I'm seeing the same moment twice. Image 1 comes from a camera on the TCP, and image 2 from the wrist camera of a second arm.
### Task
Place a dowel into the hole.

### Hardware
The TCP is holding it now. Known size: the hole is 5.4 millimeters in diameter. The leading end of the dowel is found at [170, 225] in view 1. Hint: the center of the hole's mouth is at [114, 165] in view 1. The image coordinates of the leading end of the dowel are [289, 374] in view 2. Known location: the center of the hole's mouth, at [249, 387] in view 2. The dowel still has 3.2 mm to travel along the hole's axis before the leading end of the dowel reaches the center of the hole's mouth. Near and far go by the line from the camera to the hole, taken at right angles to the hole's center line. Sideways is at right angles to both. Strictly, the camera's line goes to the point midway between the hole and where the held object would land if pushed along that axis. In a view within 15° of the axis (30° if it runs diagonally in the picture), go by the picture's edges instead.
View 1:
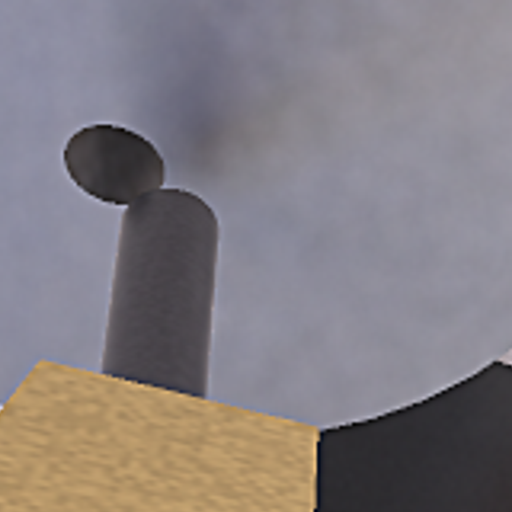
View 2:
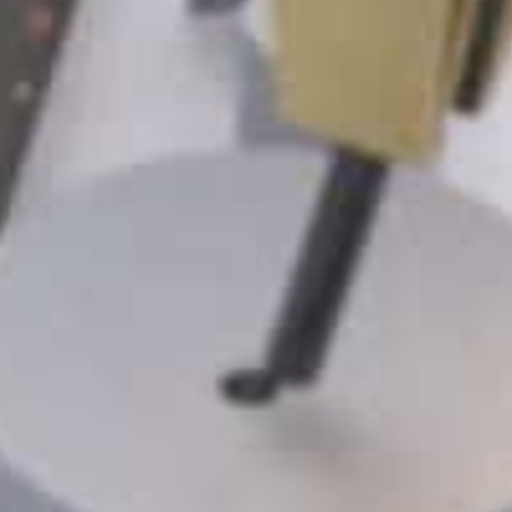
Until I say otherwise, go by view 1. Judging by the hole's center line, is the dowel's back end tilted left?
no

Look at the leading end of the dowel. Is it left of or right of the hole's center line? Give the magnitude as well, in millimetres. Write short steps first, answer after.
Tip at [170, 225], hole at [114, 165]
Gap along the axis ≈ 3.2 mm
Pushed straight in, it lands at [184, 188]
Its miss has a component of 72.8 px right
Scale that way ≈ 19.26 px/mm
Offset = 72.8 / 19.26 = 3.8 mm
So: right, 3.8 mm

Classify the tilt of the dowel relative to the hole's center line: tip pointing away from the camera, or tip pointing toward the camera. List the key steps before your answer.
If it were straight, the dowel would be seen about 42° from end-on
It's seen about 30° from end-on
Its back end leans 42 - 30 = 12° toward the camera, so its tip points away from the camera
So: away

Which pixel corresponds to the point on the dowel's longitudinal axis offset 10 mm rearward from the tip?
[159, 324]

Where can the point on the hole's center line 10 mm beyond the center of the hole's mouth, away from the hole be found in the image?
[65, 284]

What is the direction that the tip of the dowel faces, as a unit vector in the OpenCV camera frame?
[-0.17, -0.55, 0.82]

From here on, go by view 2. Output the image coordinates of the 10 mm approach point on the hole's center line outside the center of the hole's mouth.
[255, 291]

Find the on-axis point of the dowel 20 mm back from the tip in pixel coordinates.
[359, 170]

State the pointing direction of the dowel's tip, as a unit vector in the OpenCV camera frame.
[-0.30, 0.87, 0.39]

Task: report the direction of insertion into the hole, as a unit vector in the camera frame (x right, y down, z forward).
[-0.09, 0.85, 0.52]

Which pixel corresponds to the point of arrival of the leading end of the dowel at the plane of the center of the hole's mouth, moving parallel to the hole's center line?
[287, 405]
